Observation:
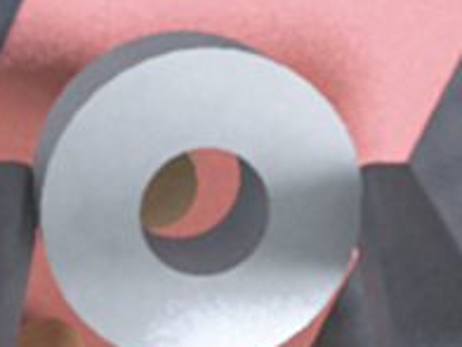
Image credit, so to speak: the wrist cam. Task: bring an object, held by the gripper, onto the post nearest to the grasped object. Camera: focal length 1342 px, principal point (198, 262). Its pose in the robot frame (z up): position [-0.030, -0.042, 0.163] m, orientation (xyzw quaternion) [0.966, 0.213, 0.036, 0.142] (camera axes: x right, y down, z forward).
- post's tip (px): (149, 183)
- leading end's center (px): (180, 179)
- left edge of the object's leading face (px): (31, 185)
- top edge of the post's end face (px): (149, 135)
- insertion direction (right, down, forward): [-0.01, -0.29, 0.96]
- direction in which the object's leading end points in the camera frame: [-0.18, -0.28, 0.94]
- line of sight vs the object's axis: 16 degrees

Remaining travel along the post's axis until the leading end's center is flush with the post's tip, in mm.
Hard to tell when looking along the axis: about 0 to 12 mm. A side view would settle it.
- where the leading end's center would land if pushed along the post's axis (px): (180, 154)

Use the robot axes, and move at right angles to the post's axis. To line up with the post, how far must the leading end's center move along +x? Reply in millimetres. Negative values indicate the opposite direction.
-1

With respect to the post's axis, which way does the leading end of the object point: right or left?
left

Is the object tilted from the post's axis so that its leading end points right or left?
left

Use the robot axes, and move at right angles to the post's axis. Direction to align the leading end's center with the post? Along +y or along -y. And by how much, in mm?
-y, 4 mm

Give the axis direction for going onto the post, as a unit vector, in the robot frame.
[0.00, 0.00, -1.00]

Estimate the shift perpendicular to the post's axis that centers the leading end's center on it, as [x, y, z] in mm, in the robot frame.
[-1.4, -3.5, 0.0]

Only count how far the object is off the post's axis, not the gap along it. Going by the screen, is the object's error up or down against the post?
The error is up on the screen.
